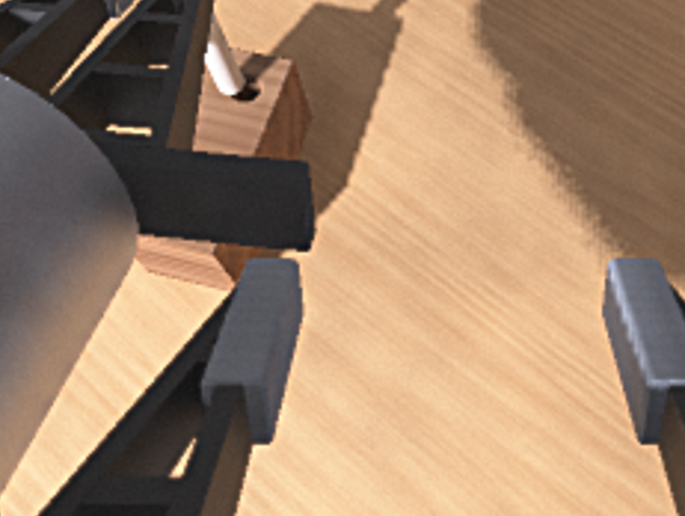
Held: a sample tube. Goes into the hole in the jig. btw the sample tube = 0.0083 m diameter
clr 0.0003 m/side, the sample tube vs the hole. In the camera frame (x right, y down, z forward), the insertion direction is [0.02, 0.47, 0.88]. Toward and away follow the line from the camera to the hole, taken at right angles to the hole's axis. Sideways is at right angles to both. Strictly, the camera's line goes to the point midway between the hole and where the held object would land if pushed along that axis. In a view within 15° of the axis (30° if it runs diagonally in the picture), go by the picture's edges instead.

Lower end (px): (231, 84)
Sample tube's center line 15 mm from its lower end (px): (218, 57)
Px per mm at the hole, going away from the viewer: 2.6
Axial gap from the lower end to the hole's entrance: 2.1 mm
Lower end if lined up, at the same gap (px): (244, 84)
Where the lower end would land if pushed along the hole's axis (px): (233, 88)
